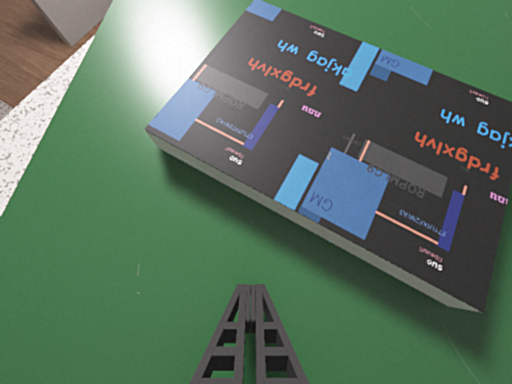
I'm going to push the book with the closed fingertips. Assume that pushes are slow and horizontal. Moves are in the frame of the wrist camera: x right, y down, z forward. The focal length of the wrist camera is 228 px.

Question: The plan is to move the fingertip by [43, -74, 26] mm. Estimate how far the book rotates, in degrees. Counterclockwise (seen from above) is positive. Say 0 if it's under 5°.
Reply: 0

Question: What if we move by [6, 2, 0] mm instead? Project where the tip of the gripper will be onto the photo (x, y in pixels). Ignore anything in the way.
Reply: [262, 294]

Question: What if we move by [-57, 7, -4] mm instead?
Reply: [137, 307]

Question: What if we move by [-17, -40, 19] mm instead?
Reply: [223, 211]
